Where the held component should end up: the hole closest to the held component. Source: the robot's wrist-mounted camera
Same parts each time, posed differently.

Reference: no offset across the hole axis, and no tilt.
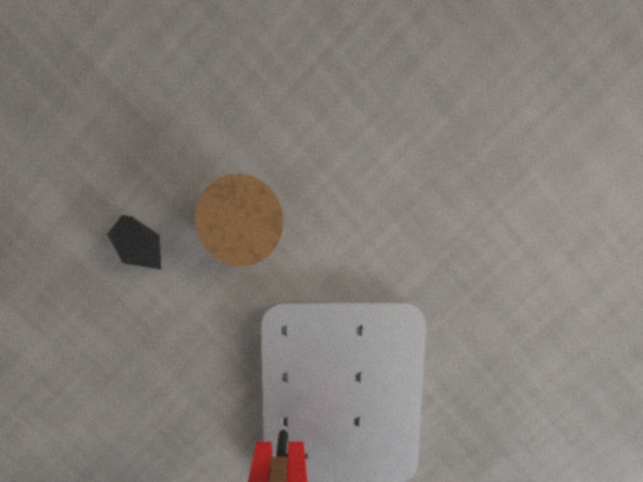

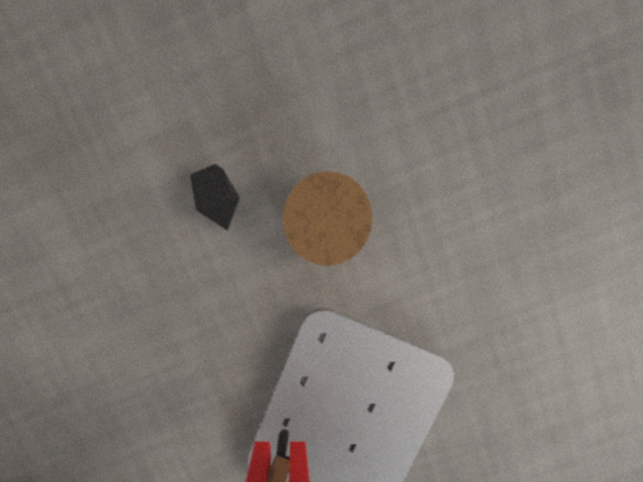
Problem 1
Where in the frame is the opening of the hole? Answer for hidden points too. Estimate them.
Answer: (285, 422)

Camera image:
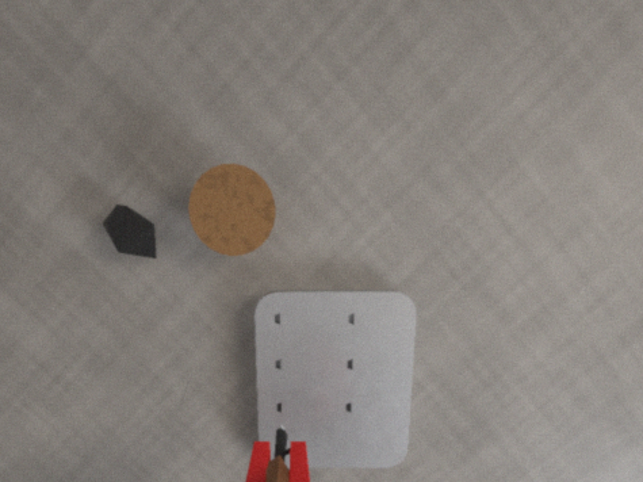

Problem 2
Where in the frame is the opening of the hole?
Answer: (279, 407)
